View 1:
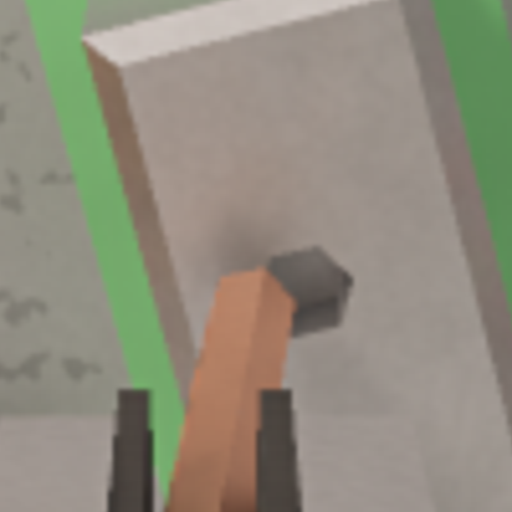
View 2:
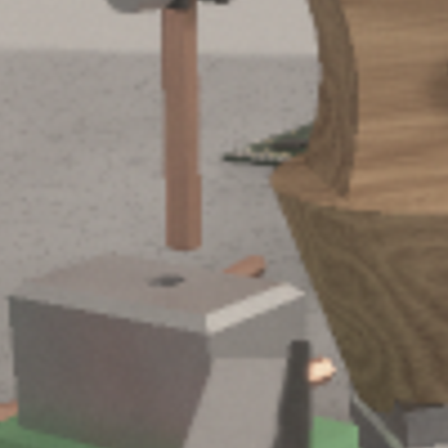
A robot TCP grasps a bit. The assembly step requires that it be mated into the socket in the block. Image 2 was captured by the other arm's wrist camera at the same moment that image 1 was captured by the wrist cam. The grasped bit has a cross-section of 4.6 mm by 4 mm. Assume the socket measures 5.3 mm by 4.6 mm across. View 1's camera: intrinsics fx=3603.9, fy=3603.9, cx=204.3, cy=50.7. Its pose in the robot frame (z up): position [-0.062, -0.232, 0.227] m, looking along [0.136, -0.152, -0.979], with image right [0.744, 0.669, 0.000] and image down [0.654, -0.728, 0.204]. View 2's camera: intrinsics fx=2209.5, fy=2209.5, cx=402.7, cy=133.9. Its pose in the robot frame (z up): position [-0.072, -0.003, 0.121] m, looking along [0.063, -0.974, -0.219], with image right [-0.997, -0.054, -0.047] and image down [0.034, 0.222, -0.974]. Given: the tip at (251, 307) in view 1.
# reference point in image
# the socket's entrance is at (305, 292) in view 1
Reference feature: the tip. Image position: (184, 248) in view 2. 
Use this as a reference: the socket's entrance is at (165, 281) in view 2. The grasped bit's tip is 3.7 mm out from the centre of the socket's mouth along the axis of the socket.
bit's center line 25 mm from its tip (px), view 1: (220, 471)
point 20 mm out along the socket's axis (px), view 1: (317, 406)
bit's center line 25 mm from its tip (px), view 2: (179, 50)
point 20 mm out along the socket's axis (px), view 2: (154, 125)
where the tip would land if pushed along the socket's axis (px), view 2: (186, 276)
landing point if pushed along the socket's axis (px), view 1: (250, 288)

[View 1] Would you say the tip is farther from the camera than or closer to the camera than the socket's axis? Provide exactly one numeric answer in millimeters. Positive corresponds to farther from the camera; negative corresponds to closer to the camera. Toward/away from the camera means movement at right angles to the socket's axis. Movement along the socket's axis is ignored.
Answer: -0.4

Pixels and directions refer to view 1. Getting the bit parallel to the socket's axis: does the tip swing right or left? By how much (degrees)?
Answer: left, 4 degrees

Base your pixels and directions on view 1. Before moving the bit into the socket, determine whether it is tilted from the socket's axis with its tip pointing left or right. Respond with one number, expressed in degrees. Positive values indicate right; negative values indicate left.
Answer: 4

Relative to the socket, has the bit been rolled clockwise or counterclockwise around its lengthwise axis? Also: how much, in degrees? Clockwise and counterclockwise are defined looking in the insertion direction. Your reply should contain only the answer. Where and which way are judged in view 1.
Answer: clockwise, 2 degrees

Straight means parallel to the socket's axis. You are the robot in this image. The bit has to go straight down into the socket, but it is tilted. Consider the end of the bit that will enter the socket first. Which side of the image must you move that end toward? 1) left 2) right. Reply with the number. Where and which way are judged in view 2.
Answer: 2
